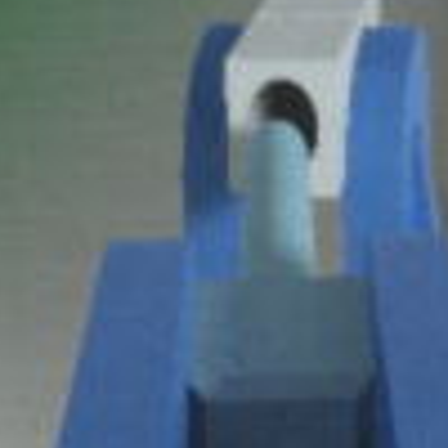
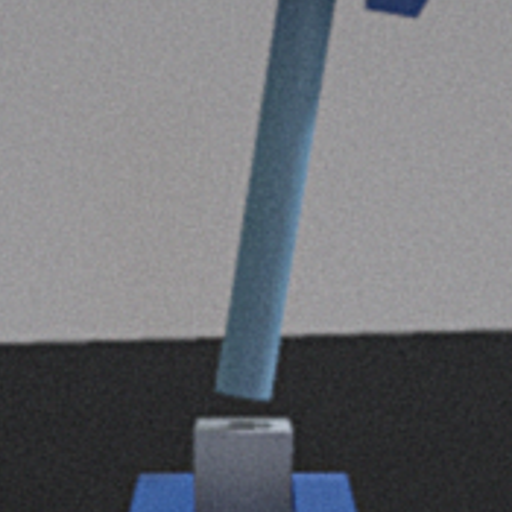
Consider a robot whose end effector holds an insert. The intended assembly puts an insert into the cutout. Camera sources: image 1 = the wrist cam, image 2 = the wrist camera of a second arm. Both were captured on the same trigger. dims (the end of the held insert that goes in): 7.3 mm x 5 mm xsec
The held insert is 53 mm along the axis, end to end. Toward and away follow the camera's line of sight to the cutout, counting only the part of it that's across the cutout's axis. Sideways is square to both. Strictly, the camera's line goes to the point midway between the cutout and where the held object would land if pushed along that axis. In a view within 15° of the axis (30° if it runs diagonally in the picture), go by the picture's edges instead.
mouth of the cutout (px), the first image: [282, 128]
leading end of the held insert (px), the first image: [276, 165]
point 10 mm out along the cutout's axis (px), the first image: [261, 168]
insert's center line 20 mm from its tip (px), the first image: [278, 255]
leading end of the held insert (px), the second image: [242, 394]
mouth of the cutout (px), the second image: [242, 425]
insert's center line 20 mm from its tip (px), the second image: [279, 167]
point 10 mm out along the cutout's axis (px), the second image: [242, 315]
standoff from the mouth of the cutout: 3 mm
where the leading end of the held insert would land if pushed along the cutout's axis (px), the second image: [242, 427]
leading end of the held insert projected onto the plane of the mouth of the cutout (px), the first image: [282, 153]
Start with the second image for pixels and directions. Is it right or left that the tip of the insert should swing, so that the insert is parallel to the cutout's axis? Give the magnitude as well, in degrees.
9.3 deg right
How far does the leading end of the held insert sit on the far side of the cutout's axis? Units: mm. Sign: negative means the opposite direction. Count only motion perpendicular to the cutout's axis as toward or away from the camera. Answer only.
-2
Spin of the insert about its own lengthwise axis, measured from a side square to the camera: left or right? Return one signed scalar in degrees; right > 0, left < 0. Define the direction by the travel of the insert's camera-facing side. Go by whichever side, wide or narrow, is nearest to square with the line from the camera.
0.6
